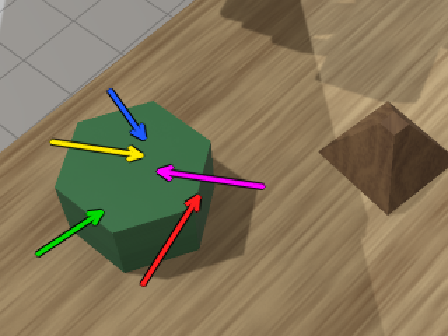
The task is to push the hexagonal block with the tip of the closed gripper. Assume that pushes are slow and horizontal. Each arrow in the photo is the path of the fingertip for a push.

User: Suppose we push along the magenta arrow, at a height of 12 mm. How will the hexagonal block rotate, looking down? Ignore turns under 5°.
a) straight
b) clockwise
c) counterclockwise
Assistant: c
